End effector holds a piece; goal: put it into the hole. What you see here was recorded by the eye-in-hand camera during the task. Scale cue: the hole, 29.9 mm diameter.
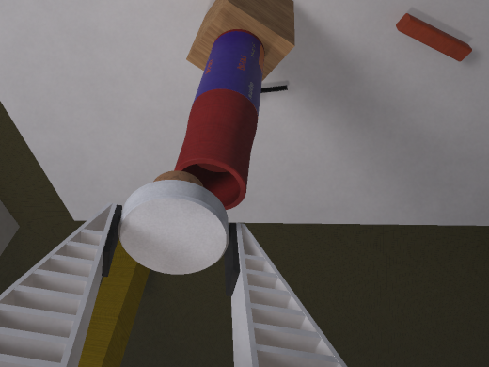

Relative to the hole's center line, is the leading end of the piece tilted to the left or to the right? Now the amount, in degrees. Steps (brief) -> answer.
Leading end at [177, 192]
20 mm back along its center line: [174, 227]
If it were straight, that would be at [165, 231]
The difference has a component of 7.2 px to the right
At about 2.6 px/mm, that's 7.2 / 2.6 = 2.8 mm
Its back end leans asin(2.8 / 20) = 8° that way, so its leading end points to the left
=> 8° left

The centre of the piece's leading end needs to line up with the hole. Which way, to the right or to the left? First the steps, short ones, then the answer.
Leading end at [177, 192], hole at [208, 186]
Gap along the axis ≈ 15.6 mm
Pushed straight in, it lands at [185, 166]
Its miss has a component of 27.2 px to the left
Scale that way ≈ 2.16 px/mm
Offset = 27.2 / 2.16 = 12.6 mm
=> right

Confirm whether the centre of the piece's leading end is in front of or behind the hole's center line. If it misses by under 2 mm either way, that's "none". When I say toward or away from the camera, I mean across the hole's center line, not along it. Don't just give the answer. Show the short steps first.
Leading end at [177, 192], hole at [208, 186]
Gap along the axis ≈ 15.6 mm
Pushed straight in, it lands at [185, 166]
Its miss has a component of 13.2 px toward the viewer
Scale that way ≈ 1.47 px/mm
Offset = 13.2 / 1.47 = 9.0 mm
=> in front

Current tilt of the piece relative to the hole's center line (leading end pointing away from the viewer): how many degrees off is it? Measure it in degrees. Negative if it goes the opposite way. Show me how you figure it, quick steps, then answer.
Leading end at [177, 192]
20 mm back along its center line: [174, 227]
If it were straight, that would be at [165, 231]
The difference has a component of 4.8 px toward the viewer
At about 1.55 px/mm, that's 4.8 / 1.55 = 3.1 mm
Its back end leans asin(3.1 / 20) = 9° that way, so its leading end points away from the viewer
=> 9
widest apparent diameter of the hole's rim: 64 px
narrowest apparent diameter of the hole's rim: 43 px
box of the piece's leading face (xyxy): [151, 170, 204, 212]
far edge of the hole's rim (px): [202, 206]
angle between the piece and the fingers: 0°
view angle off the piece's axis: 42°
